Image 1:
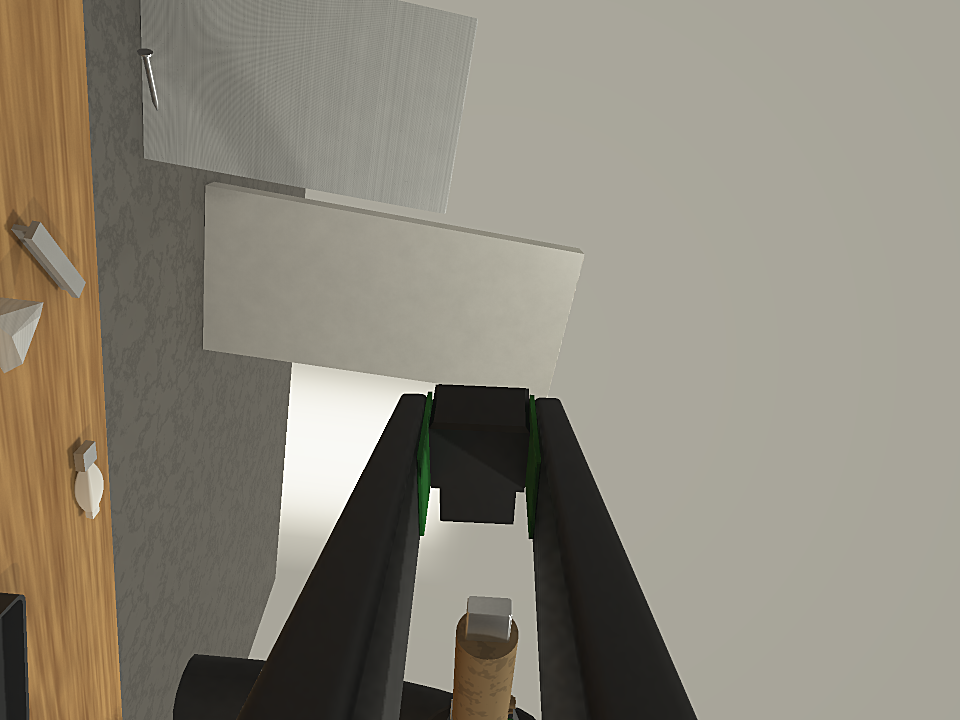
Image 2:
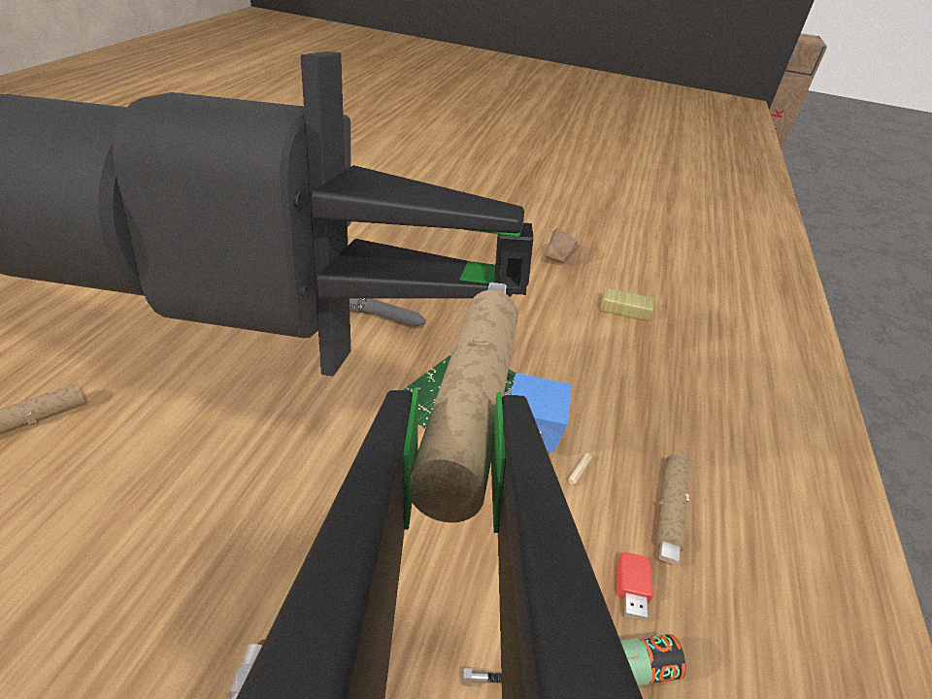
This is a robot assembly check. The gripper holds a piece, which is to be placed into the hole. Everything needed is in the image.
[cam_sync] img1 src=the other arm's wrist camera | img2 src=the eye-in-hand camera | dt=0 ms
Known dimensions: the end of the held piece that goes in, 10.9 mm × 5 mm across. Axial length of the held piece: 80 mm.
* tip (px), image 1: (489,605)
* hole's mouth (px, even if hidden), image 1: (477,504)
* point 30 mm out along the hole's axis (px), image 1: (475,583)
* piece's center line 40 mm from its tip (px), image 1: (481,700)
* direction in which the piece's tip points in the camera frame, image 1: [0.06, -0.86, -0.51]
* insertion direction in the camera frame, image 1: [0.03, -0.80, -0.60]
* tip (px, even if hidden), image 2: (496,299)
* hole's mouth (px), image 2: (514,273)
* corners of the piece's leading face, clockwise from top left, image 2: (490,282), (506,284), (503,315), (487,313)
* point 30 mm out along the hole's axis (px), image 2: (515,312)
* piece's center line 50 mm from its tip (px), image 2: (471,395)
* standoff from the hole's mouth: 29.3 mm
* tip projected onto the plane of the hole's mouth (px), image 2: (497,262)
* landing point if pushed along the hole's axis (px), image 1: (494,528)
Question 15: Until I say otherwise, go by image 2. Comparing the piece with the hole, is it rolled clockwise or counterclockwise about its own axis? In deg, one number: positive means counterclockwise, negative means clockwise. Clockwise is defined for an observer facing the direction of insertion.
0
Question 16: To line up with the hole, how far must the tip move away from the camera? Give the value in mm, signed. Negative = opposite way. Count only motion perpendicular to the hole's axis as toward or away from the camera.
4.2
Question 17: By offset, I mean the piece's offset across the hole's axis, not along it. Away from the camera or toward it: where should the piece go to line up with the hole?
Away from it
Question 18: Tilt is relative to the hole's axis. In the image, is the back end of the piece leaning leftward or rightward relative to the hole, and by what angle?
Leftward, 6°
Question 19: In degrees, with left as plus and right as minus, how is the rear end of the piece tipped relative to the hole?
+6°
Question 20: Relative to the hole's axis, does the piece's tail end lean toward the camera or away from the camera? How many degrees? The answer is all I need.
away, 1 degree
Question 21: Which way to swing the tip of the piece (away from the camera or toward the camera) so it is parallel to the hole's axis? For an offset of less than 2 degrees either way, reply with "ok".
ok
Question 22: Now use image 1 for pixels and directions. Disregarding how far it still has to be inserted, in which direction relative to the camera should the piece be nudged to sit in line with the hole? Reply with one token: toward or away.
away
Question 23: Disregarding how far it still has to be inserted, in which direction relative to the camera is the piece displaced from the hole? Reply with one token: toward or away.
toward
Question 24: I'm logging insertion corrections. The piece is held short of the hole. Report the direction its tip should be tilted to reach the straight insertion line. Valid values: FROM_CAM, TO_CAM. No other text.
TO_CAM
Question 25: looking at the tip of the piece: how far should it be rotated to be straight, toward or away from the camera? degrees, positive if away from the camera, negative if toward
-6°
